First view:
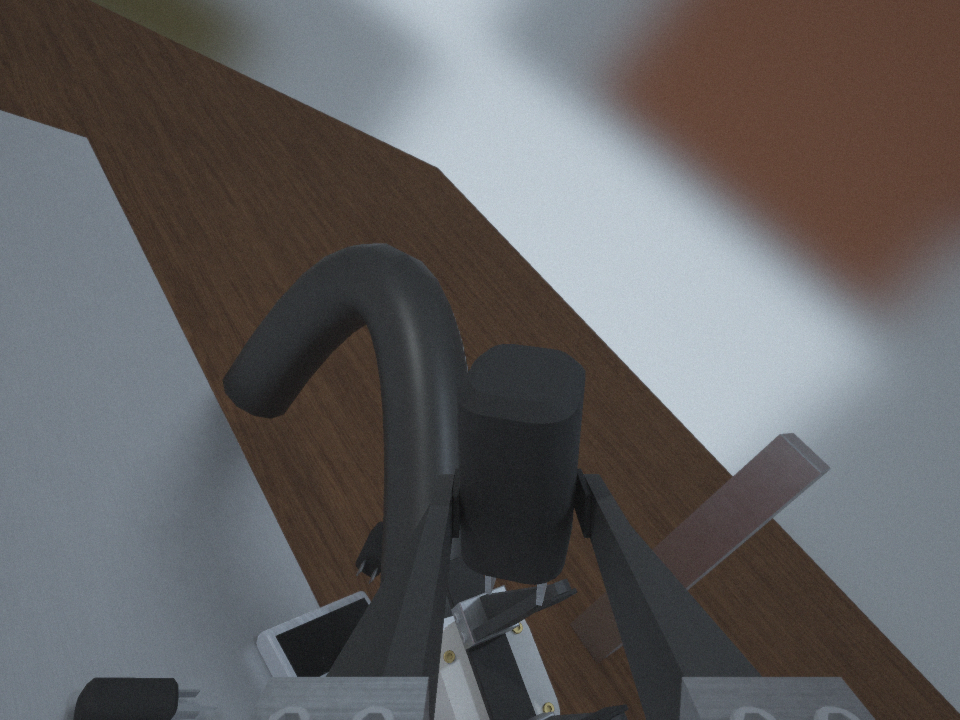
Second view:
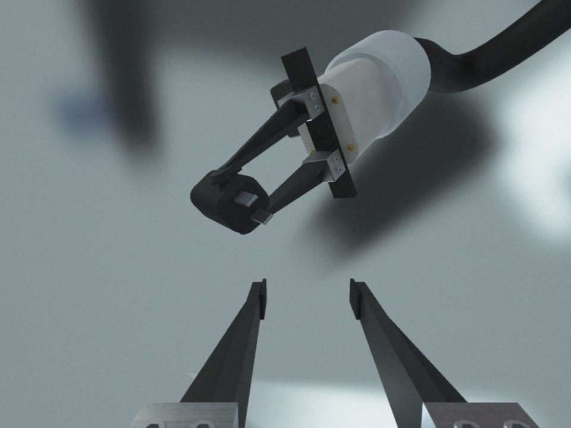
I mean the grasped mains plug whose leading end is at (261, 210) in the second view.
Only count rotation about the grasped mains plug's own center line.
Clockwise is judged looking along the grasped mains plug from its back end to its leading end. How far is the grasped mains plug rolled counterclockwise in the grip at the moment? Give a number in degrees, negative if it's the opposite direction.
-15

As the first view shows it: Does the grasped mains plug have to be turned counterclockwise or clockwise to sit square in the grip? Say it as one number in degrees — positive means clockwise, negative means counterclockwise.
-15

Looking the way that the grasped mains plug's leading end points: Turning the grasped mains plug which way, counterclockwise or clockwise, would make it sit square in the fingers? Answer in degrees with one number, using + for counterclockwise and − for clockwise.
+15
